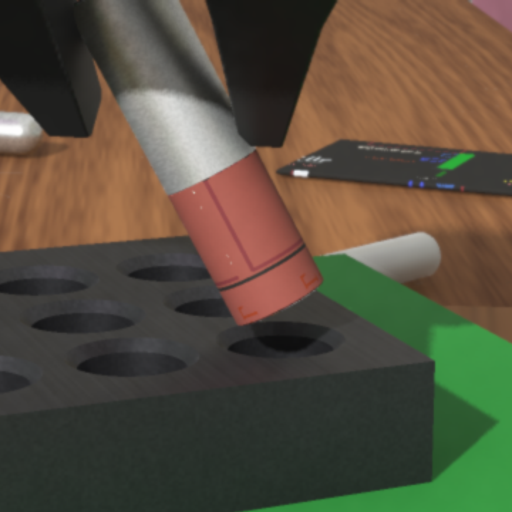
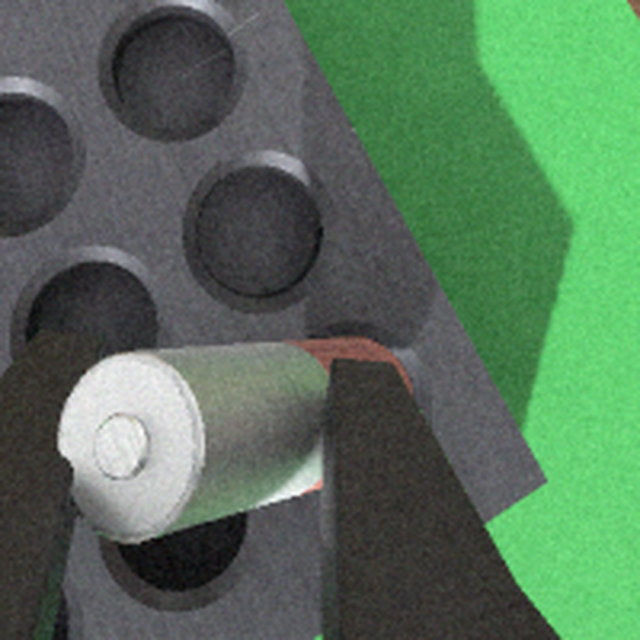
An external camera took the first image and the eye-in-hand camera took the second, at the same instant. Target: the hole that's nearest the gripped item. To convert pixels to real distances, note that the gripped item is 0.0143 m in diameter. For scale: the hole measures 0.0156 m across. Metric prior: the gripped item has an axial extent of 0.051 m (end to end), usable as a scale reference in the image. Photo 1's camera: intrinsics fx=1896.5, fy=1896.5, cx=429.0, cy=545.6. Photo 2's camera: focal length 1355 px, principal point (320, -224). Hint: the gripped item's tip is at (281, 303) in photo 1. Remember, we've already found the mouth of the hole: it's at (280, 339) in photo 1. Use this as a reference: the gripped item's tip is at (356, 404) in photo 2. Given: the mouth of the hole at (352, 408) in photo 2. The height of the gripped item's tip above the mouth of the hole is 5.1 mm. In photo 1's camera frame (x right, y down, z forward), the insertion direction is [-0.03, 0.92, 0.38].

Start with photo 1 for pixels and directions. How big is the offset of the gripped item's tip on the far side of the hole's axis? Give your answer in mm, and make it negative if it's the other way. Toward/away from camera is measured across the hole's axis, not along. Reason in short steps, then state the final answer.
Tip at (281, 303), hole at (280, 339)
Gap along the axis ≈ 5.1 mm
Pushed straight in, it lands at (281, 337)
Its miss has a component of 1.8 px farther from the camera
Scale that way ≈ 1.93 px/mm
Offset = 1.8 / 1.93 = 0.9 mm
Answer: 0.9
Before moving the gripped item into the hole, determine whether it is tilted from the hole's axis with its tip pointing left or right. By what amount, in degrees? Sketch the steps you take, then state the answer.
Tip at (281, 303)
30 mm back along its center line: (181, 116)
If it were straight, that would be at (280, 95)
The difference has a component of 99.3 px left
At about 7.15 px/mm, that's 99.3 / 7.15 = 13.9 mm
Its rear end leans asin(13.9 / 30) = 28° that way, so its tip points right
Answer: 28° right
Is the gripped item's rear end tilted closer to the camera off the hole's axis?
No
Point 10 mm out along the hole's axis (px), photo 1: (280, 272)
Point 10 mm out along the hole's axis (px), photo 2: (361, 419)
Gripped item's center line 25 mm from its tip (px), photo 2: (260, 421)
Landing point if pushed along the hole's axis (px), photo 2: (352, 399)
